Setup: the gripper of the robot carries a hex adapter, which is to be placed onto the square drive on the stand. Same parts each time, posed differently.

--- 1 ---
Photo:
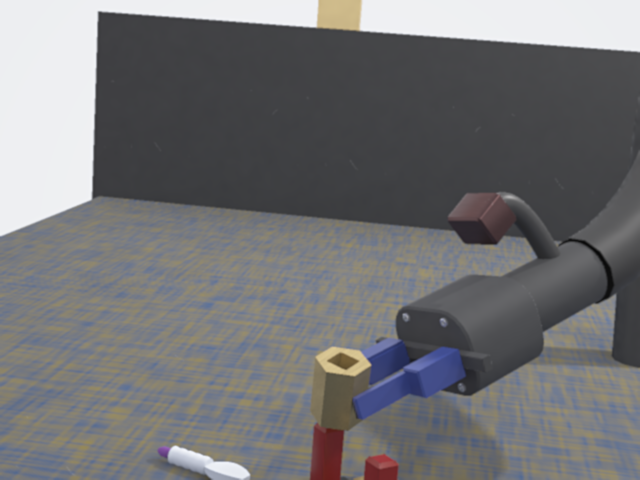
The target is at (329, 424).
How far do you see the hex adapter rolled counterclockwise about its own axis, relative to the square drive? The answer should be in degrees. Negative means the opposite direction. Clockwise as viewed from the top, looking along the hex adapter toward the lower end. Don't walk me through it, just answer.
21

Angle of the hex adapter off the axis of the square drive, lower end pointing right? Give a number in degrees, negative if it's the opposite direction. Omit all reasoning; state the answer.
-1

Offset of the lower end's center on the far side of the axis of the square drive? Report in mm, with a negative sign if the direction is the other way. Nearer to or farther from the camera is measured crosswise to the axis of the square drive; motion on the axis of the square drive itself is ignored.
-0.6

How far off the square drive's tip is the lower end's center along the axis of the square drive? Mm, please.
5.6 mm

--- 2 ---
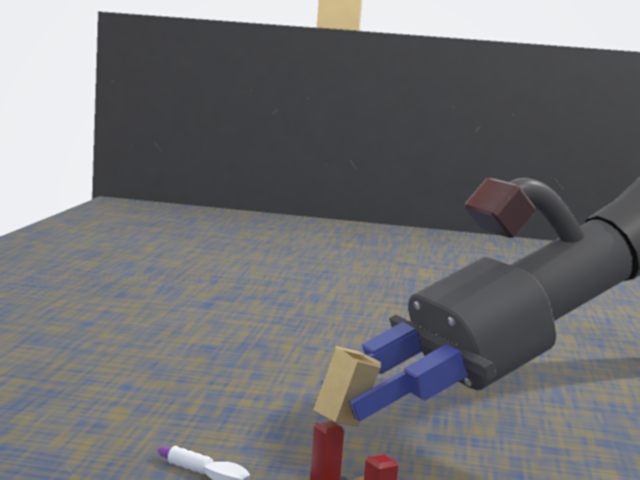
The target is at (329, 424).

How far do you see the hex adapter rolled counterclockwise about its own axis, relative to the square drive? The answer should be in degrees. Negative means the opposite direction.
-7

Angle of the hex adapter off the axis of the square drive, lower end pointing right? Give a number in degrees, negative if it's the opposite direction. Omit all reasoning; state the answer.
-15

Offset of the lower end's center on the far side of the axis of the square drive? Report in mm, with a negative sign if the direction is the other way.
2.2

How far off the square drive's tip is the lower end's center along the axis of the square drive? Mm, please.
4.5 mm

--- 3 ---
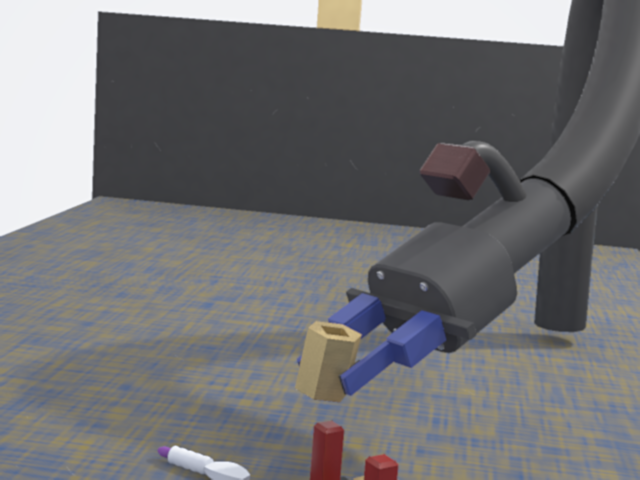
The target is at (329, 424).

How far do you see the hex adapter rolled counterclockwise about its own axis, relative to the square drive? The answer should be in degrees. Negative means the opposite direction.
-18

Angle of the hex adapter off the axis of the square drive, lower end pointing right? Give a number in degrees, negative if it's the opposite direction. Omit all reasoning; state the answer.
-8

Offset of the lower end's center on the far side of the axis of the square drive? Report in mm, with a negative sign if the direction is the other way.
-3.6

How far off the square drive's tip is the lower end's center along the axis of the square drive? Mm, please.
19.6 mm

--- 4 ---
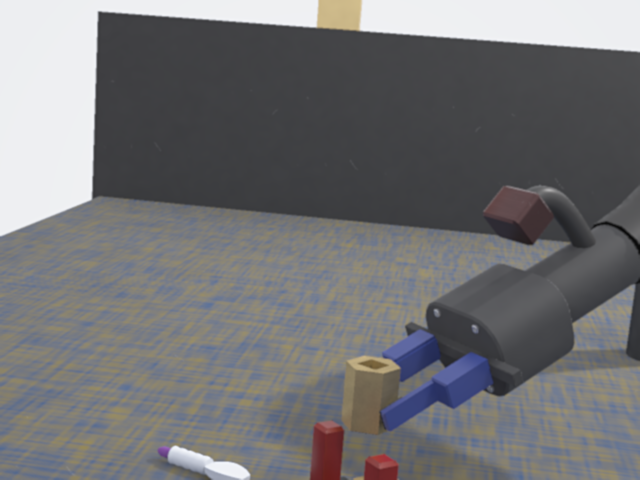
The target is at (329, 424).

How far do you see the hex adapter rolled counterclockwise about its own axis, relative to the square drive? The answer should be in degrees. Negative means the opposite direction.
16

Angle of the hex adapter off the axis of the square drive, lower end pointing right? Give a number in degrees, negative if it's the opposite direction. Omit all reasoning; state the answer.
0

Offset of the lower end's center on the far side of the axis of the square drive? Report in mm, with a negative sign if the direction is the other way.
4.0

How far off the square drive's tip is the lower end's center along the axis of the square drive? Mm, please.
0.2 mm

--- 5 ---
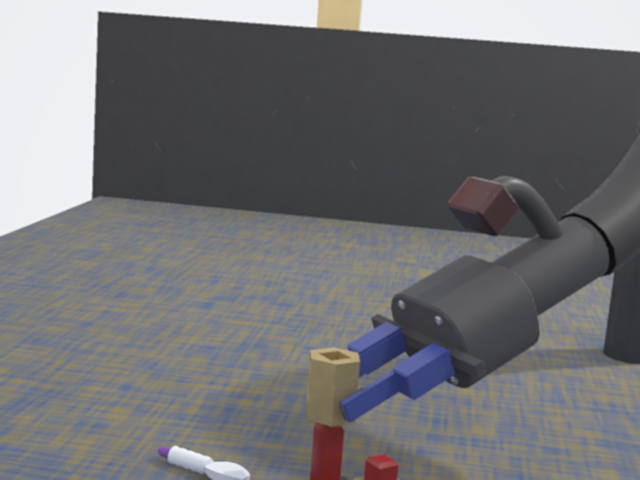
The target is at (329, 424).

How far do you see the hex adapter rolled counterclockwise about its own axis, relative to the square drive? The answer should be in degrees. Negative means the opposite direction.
0

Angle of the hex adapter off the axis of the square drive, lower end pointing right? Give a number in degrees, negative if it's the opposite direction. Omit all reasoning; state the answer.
0

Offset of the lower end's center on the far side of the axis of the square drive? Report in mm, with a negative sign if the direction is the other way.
0.0

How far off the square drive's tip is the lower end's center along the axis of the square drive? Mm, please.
4.4 mm

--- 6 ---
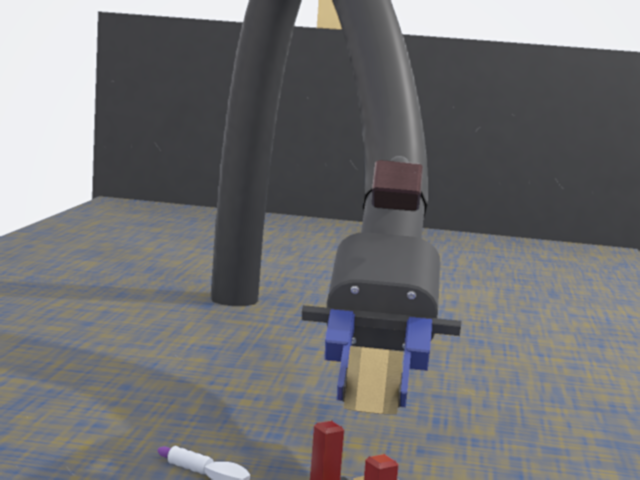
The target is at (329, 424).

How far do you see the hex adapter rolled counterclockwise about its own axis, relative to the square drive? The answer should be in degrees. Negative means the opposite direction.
20

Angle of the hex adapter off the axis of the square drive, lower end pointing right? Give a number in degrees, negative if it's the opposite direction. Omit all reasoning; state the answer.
-1

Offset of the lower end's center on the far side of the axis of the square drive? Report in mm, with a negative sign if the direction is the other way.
14.2

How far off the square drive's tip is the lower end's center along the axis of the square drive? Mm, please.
4.1 mm

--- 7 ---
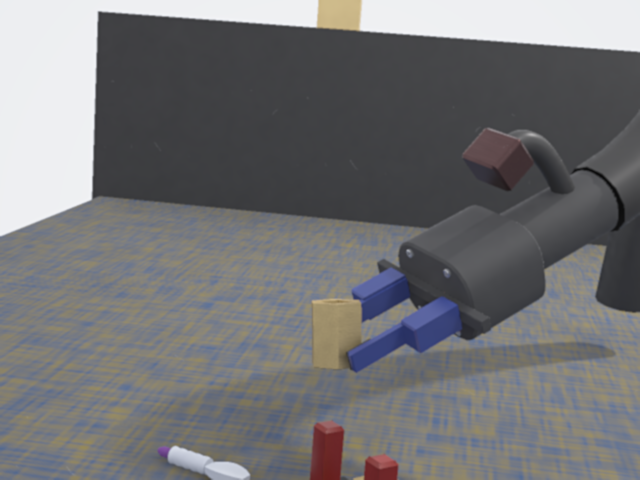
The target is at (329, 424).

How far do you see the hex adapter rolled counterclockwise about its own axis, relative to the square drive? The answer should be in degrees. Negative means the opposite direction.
1

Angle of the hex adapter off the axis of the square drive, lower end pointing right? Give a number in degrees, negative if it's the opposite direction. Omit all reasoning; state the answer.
5

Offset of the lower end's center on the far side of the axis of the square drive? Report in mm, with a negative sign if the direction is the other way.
6.7

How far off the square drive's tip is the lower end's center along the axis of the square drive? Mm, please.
31.7 mm

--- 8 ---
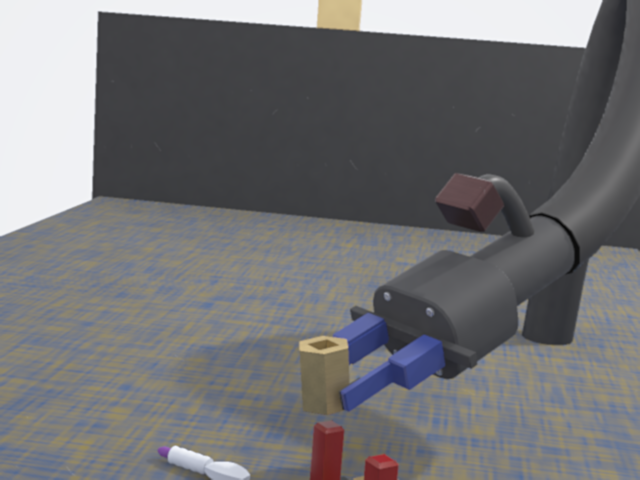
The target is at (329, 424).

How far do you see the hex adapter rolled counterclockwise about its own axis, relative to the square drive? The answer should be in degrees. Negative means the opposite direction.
0

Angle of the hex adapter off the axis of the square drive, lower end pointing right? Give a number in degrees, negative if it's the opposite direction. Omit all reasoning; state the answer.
7

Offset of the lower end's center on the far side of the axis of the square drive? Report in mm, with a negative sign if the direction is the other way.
3.9

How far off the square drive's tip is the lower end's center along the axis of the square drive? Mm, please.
9.5 mm
